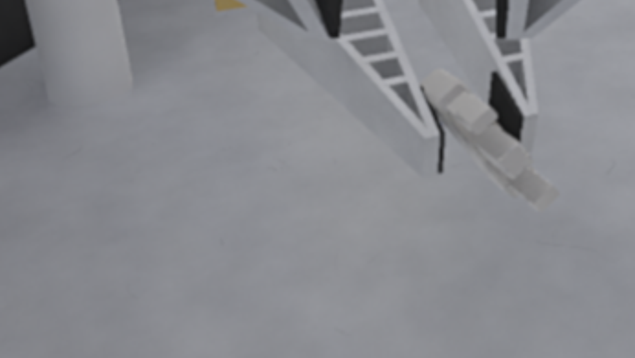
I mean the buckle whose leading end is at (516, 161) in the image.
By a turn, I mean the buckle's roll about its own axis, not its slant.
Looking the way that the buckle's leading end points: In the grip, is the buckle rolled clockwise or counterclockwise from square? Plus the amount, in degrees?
31° clockwise

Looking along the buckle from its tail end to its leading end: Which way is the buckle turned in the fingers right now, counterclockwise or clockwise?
clockwise

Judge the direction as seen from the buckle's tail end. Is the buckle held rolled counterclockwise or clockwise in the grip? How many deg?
31° clockwise
